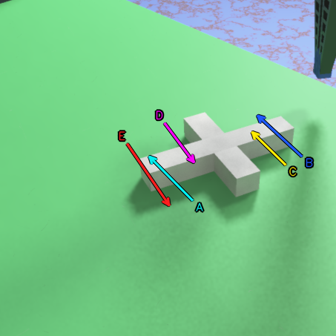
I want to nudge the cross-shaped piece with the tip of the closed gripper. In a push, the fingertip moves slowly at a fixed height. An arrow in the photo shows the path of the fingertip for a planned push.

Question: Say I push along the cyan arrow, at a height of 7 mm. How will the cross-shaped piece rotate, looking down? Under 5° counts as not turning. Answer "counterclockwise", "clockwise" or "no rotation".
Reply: clockwise
